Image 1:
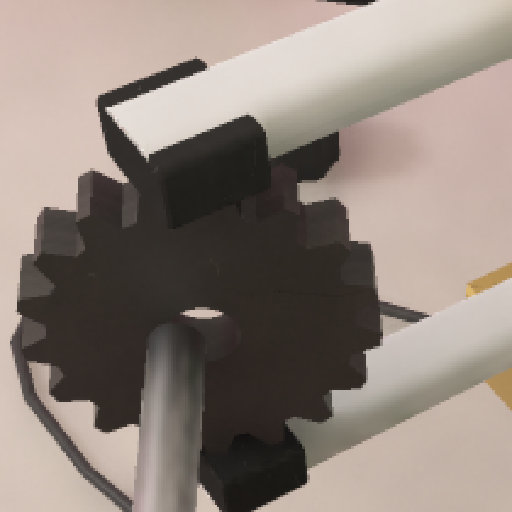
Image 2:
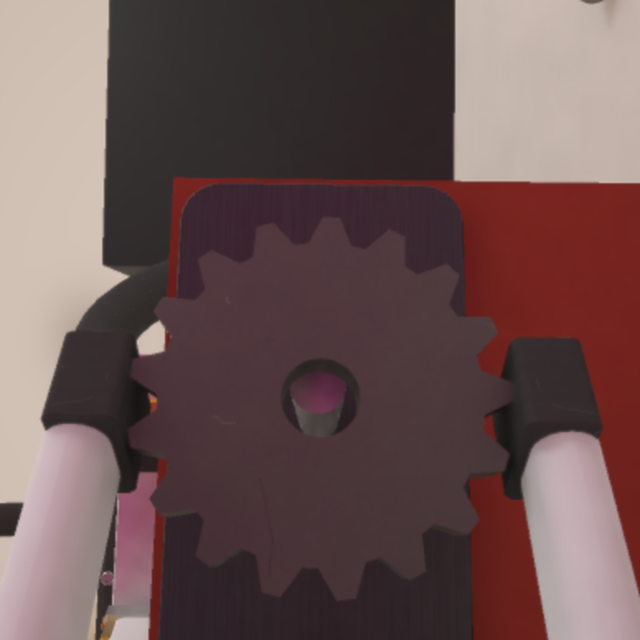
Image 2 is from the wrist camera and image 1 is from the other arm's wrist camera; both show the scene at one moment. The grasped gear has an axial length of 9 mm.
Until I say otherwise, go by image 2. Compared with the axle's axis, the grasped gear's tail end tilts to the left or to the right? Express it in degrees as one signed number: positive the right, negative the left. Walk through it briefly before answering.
Leading end at (319, 408)
10 mm back along its center line: (320, 396)
If it were straight, that would be at (319, 400)
The difference has a component of 1.1 px to the right
At about 7.27 px/mm, that's 1.1 / 7.27 = 0.2 mm
Its tail end leans asin(0.2 / 10) = 1° that way, so its leading end points to the left
Final answer: 1
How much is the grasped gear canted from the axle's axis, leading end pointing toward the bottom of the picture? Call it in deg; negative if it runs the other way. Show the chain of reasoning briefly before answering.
Leading end at (319, 408)
10 mm back along its center line: (320, 396)
If it were straight, that would be at (319, 400)
The difference has a component of 4.2 px toward the top of the picture
At about 7.26 px/mm, that's 4.2 / 7.26 = 0.6 mm
Its tail end leans asin(0.6 / 10) = 3° that way, so its leading end points toward the bottom of the picture
Final answer: 3
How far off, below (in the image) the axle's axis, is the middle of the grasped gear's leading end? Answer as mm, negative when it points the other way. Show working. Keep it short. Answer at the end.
Leading end at (319, 408), axle at (318, 385)
Gap along the axis ≈ 1.8 mm
Pushed straight on, it lands at (319, 409)
Its miss has a component of 24.2 px toward the bottom of the picture
Scale that way ≈ 6.58 px/mm
Offset = 24.2 / 6.58 = 3.7 mm
Final answer: 3.7
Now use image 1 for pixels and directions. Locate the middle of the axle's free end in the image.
(177, 343)
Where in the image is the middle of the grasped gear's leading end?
(203, 335)
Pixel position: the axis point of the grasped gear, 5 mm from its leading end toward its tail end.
(202, 312)
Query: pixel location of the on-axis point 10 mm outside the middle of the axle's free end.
(181, 295)
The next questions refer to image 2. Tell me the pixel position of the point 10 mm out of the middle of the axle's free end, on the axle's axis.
(317, 375)
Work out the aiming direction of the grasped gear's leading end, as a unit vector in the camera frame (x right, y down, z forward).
[-0.01, 0.27, 0.96]
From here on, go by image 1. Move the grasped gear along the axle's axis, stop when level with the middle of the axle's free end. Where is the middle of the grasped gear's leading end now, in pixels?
(202, 344)
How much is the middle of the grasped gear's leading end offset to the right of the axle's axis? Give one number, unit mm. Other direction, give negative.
3.7
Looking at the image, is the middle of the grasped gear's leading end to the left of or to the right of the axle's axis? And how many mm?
3.7 mm right
